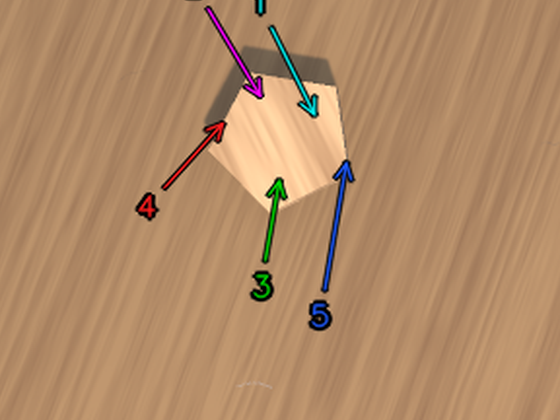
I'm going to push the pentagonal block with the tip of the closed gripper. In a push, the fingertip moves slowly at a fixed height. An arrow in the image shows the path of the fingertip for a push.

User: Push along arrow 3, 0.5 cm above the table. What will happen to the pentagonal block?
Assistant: It slides along with almost no turn.
